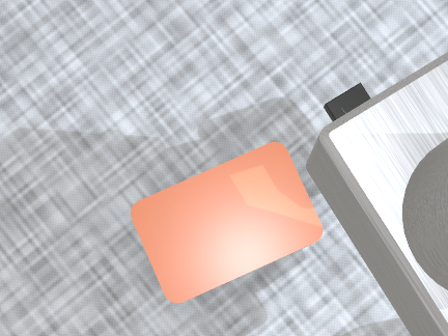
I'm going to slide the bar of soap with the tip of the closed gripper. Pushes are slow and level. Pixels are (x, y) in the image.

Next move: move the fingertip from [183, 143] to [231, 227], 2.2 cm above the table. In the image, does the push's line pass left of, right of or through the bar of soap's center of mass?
Through it

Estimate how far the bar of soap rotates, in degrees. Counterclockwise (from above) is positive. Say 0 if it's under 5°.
0
